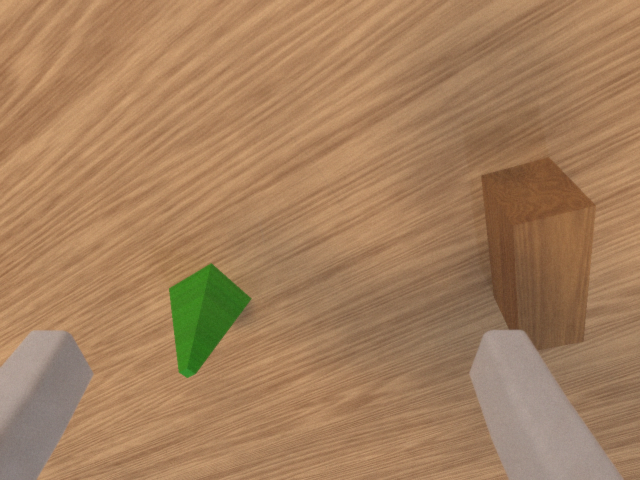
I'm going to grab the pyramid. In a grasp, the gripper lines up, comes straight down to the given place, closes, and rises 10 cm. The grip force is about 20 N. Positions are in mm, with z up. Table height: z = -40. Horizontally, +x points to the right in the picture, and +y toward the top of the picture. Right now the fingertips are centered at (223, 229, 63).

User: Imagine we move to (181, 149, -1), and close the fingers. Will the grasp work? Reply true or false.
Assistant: true

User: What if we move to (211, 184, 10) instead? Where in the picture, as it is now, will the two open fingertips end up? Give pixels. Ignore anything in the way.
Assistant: (152, 317) and (383, 317)

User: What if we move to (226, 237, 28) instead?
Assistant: (138, 241) and (456, 241)

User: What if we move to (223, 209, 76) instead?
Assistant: (88, 450) and (472, 449)

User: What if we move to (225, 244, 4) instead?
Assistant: (154, 181) and (439, 181)

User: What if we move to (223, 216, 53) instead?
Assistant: (115, 353) and (454, 353)

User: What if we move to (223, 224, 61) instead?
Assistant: (93, 364) and (469, 364)
